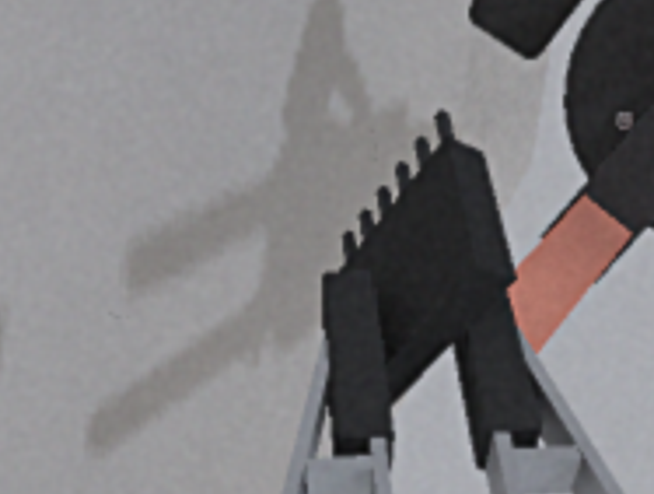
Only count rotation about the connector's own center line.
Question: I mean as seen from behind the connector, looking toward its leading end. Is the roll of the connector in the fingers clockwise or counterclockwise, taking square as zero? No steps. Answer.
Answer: clockwise
